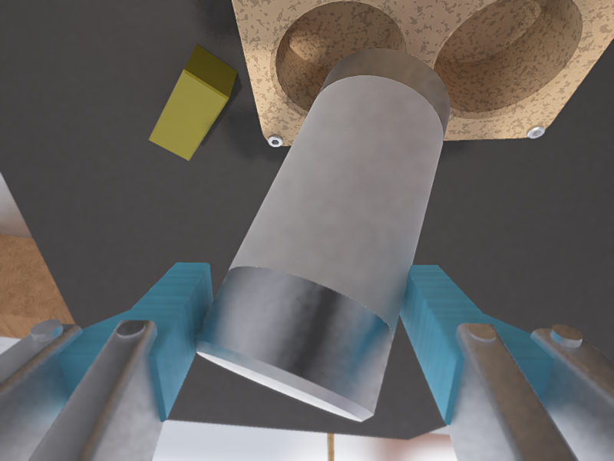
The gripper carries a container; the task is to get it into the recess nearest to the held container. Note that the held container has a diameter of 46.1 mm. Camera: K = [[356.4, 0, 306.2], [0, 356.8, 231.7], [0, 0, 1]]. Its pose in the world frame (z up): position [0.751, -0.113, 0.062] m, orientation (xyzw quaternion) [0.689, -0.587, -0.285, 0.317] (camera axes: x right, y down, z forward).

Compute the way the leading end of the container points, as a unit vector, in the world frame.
[0.24, -0.30, -0.92]
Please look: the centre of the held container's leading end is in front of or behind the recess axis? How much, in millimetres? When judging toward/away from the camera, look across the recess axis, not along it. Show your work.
Leading end at (384, 104), recess at (340, 72)
Gap along the axis ≈ 13.8 mm
Pushed straight in, it lands at (380, 79)
Its miss has a component of 13.9 px away from the viewer
Scale that way ≈ 2.23 px/mm
Offset = 13.9 / 2.23 = 6.2 mm
Answer: Behind, 6.2 mm
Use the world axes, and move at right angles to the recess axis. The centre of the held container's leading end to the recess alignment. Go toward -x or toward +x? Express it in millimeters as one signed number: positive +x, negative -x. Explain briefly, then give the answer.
Move to the right ≈ -14.8 mm, along [0.35, -0.94, 0.03]
Move away from the viewer ≈ -6.2 mm, along [-0.92, -0.35, -0.19]
x: -14.8 × 0.35 + -6.2 × -0.92 = 0.5 mm
Answer: 0.5
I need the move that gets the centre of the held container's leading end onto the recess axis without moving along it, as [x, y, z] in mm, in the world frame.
[0.6, 16.0, 0.8]
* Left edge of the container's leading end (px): (330, 101)
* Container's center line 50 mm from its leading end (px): (342, 215)
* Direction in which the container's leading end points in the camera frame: [0.35, -0.83, 0.44]
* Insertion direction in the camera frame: [0.01, -0.88, 0.47]
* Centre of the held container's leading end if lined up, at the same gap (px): (341, 98)
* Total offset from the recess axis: 16.0 mm
